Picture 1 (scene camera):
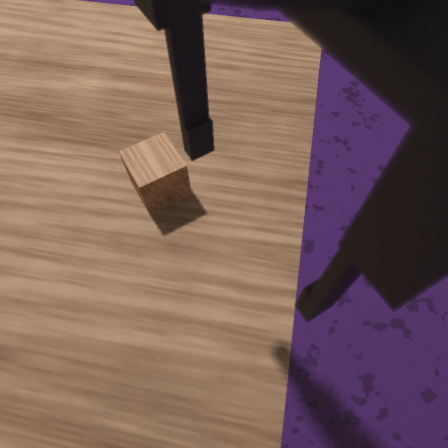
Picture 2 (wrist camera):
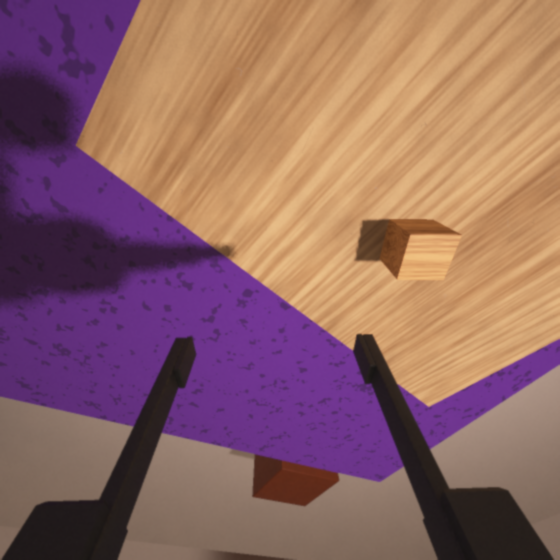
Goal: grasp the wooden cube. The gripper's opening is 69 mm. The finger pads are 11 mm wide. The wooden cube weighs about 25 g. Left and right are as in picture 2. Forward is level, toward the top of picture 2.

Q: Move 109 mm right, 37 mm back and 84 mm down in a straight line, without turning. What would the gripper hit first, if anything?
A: Nothing
